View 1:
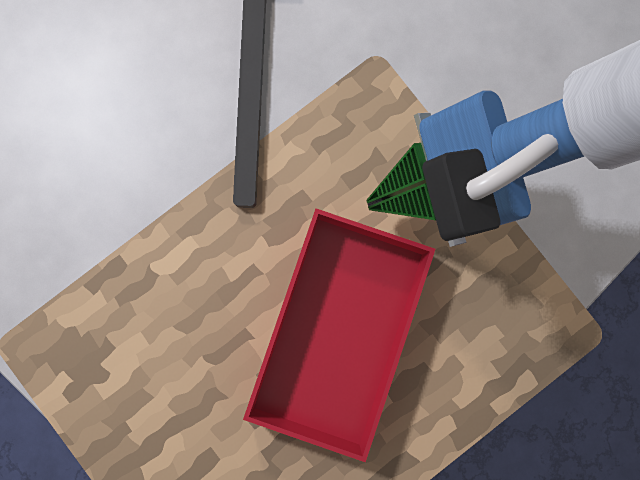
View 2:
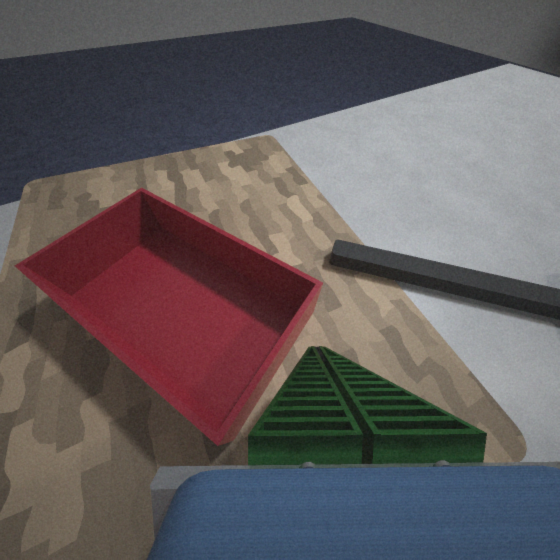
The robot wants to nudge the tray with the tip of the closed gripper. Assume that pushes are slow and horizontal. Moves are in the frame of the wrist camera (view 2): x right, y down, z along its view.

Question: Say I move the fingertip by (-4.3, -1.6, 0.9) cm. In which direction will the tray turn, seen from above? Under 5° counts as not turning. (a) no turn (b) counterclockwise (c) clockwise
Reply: a

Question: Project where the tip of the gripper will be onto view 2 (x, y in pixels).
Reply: (249, 329)
